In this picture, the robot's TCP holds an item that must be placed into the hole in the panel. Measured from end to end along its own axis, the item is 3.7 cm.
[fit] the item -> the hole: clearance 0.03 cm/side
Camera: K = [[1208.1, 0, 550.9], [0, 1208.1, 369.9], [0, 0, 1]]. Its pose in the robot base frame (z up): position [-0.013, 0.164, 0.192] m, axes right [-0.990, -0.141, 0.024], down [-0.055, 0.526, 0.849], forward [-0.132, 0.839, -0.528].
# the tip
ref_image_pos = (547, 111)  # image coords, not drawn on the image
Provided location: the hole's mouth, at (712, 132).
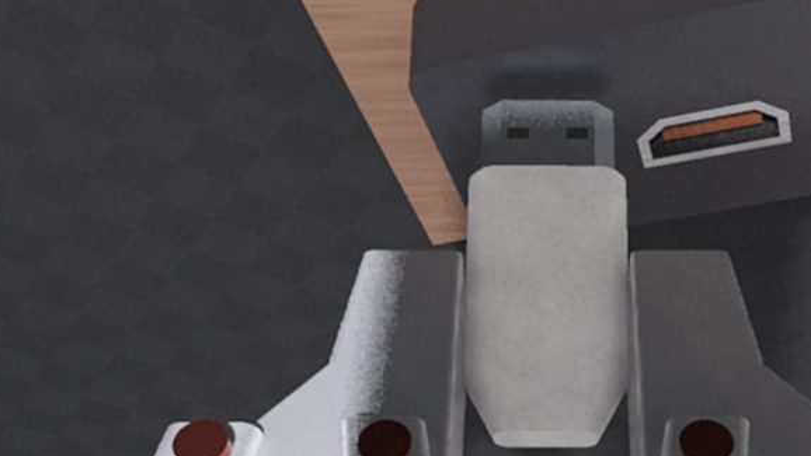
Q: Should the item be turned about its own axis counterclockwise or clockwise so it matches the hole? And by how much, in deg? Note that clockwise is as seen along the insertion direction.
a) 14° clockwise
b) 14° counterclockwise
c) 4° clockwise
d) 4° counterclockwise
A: b
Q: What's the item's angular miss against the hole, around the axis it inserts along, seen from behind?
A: 14 degrees clockwise
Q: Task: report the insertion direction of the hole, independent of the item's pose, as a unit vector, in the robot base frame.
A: [0.00, 0.00, -1.00]
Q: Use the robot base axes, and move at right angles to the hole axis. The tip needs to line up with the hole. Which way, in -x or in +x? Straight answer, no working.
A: -x
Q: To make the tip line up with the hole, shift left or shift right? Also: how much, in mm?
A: 18 mm right
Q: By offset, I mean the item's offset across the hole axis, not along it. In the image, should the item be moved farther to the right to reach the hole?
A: Yes
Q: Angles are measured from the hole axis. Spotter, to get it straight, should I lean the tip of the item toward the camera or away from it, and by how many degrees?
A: Away from the camera, 9°
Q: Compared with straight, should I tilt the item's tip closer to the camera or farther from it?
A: Farther from the camera.
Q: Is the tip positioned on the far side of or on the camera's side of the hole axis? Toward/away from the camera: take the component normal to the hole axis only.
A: camera's side
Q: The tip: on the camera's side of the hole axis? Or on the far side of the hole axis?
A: camera's side
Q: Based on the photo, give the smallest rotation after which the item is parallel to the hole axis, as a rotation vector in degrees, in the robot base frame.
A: [9, 0, 0]
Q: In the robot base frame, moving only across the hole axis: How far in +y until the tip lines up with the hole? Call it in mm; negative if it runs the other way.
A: +3
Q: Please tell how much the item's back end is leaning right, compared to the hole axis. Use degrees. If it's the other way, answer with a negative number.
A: -3
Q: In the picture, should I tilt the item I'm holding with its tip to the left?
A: Yes
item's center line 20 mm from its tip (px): (546, 277)
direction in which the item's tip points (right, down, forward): [0.00, -0.92, 0.39]
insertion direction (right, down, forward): [-0.02, -0.85, 0.53]
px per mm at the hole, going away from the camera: 6.1
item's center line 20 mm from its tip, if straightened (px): (552, 260)
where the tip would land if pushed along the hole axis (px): (547, 96)
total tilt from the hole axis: 9°
